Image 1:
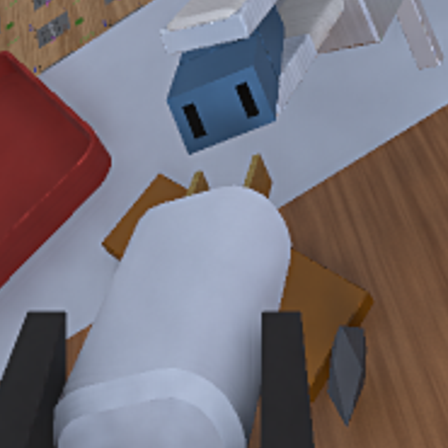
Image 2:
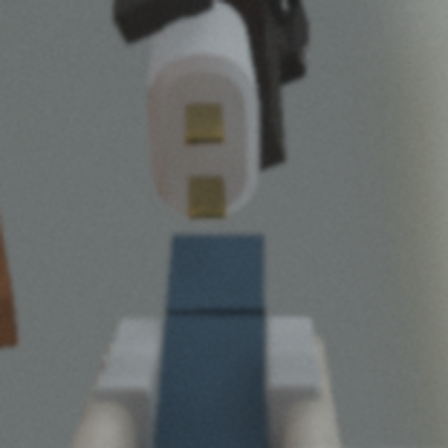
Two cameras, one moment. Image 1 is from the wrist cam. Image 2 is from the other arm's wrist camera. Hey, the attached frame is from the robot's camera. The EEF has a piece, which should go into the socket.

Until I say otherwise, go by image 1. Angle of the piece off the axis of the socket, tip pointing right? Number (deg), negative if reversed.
6.3

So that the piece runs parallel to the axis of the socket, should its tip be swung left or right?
Left

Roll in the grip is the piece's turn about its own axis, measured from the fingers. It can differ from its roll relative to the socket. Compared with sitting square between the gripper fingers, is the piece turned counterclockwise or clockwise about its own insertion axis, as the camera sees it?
Counterclockwise

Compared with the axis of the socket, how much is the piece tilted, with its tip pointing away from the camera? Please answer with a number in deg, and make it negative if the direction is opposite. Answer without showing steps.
-8.0

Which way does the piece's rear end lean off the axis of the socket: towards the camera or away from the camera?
Away

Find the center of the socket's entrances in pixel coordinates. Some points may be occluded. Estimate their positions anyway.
[220, 110]

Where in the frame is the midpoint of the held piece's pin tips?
[234, 176]

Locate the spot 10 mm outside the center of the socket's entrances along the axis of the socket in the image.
[215, 134]

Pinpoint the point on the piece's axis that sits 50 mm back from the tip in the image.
[156, 409]

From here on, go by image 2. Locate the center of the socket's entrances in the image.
[220, 293]

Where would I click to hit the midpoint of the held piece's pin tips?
[206, 179]

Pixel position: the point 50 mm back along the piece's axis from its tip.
[201, 80]

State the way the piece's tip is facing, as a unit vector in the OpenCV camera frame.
[0.08, 0.57, -0.82]

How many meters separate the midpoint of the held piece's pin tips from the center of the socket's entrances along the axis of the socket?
0.024 m

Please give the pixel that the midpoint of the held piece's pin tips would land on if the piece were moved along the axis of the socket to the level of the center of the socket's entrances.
[201, 268]

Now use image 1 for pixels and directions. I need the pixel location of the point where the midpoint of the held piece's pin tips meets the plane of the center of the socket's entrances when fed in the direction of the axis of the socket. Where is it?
[244, 114]

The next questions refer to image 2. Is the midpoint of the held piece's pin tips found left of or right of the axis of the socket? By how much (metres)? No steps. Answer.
Left, 0.003 m
